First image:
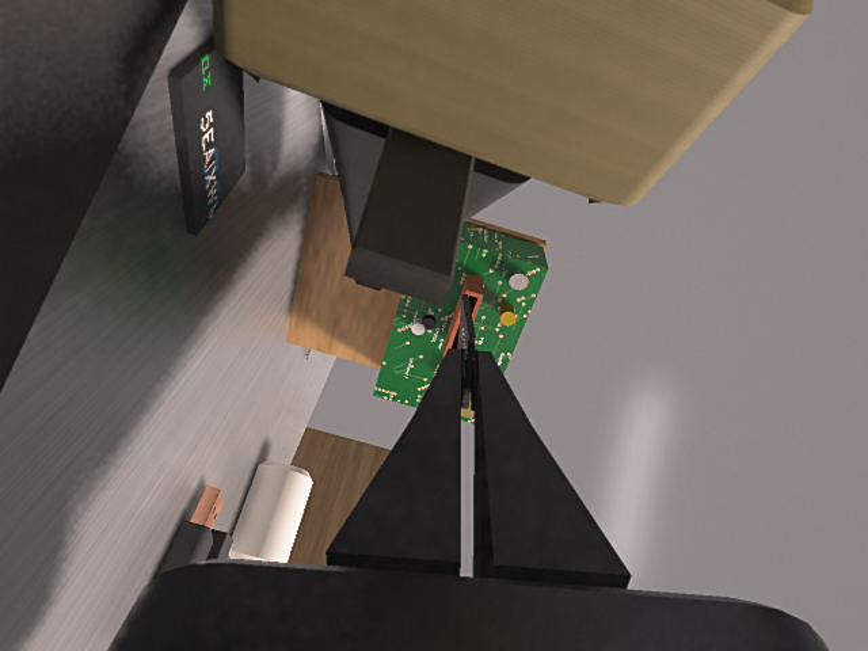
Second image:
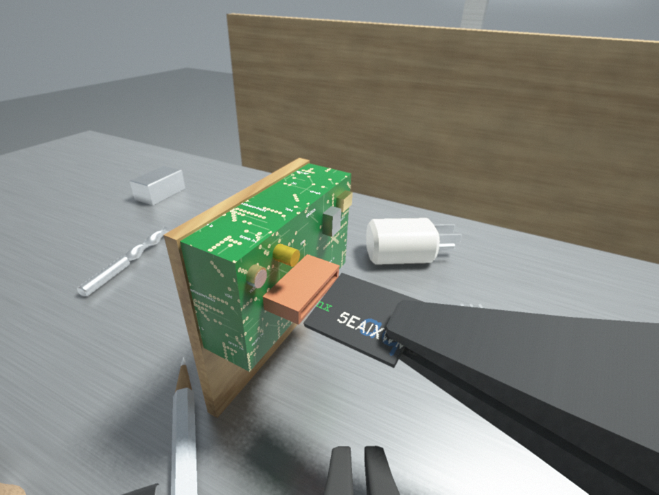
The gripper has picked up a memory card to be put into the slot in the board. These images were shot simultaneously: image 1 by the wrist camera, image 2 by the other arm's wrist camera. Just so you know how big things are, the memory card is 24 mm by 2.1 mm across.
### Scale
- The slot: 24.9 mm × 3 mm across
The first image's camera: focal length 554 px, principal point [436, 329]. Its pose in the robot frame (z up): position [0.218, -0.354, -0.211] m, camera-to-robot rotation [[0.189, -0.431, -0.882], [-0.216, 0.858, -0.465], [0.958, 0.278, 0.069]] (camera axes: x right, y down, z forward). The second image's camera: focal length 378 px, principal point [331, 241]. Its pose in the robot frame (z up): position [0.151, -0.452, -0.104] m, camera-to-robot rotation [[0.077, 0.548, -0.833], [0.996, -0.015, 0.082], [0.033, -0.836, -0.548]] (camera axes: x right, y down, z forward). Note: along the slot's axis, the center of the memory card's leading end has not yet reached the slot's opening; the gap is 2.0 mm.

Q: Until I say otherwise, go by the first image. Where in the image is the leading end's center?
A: [462, 326]
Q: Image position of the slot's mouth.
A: [462, 327]
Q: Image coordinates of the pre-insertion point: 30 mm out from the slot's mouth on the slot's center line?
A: [458, 376]
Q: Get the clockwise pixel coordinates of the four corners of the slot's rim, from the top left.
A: [469, 295], [478, 297], [456, 357], [448, 355]
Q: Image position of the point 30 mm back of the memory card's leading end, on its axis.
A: [468, 371]
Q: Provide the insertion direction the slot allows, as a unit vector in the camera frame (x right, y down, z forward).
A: [0.08, -0.49, 0.87]
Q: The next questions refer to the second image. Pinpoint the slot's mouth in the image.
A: [320, 293]
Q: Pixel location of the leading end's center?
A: [323, 298]
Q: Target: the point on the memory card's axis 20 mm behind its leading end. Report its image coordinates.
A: [375, 319]
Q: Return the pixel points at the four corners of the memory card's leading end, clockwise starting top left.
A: [341, 272], [342, 276], [304, 326], [302, 322]
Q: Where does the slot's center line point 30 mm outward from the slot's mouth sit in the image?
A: [403, 325]
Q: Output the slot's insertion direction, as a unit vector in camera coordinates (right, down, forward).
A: [-0.88, -0.28, 0.38]
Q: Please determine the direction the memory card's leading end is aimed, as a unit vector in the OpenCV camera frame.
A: [-0.83, -0.26, 0.49]
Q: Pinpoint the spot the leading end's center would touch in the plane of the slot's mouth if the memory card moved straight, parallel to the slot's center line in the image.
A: [318, 296]
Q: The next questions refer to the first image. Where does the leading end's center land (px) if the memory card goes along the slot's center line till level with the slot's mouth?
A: [462, 324]
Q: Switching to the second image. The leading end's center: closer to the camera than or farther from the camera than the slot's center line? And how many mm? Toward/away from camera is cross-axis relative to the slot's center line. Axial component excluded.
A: closer, 0.5 mm
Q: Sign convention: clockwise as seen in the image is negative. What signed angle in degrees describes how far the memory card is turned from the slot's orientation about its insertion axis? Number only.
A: 13
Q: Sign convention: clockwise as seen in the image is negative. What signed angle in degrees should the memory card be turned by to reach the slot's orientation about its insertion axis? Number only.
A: -13
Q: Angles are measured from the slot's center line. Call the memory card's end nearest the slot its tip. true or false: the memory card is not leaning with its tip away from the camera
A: false
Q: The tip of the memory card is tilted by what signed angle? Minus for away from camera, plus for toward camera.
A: -7°
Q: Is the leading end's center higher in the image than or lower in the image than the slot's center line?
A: lower
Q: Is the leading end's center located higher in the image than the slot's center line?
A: no
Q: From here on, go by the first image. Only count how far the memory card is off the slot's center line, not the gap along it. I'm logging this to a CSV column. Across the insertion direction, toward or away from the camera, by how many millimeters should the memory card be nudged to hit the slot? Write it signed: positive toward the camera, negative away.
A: -1.3
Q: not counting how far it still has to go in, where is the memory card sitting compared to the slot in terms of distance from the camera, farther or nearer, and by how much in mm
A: nearer, 1.3 mm
